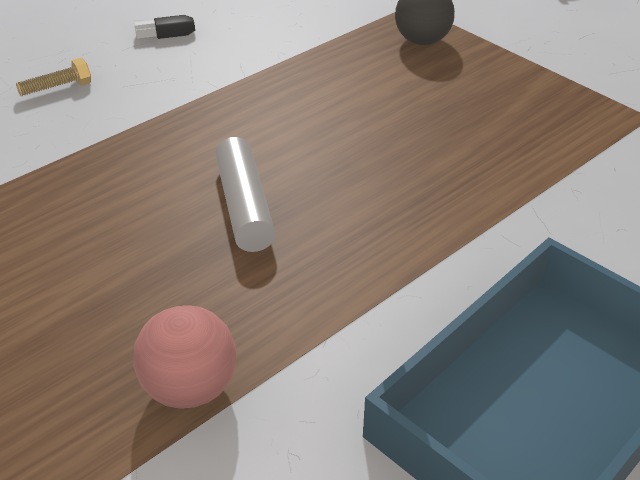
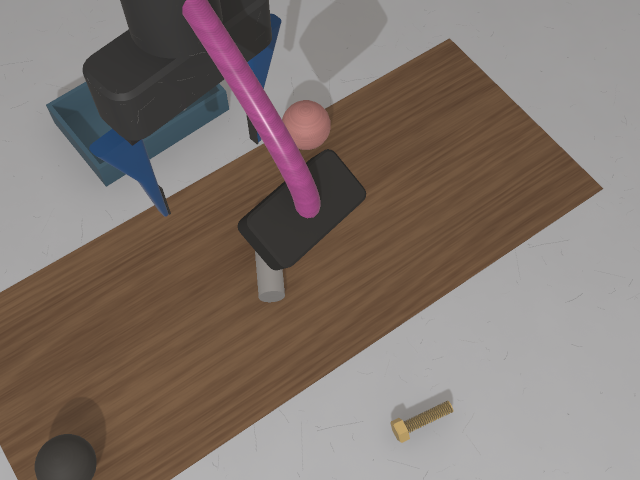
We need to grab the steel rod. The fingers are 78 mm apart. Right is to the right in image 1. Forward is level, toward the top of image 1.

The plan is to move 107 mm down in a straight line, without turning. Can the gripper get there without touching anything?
Yes
